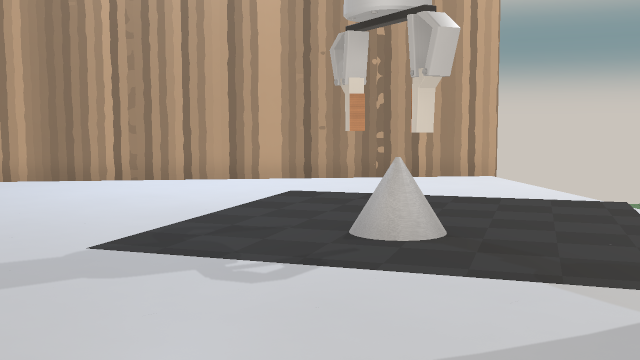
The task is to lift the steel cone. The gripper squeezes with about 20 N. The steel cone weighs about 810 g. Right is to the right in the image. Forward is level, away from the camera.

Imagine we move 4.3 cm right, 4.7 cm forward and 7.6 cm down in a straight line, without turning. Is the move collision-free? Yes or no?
Yes
